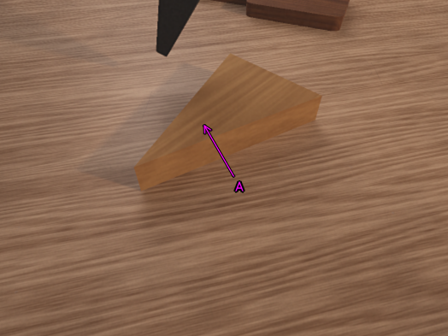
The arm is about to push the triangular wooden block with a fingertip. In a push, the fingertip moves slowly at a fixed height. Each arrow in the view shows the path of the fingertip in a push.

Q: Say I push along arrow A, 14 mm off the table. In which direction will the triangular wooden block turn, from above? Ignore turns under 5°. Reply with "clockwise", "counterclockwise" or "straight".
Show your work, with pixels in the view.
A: The push goes from [233, 176] to [204, 125].
In the view, it goes mostly up.
The center of mass is at [234, 110]. Projected to the push's height, it's at [234, 105].
The push's line passes left of the center of mass.
Pushing up, left of the center of mass, turns it clockwise.
Answer: clockwise
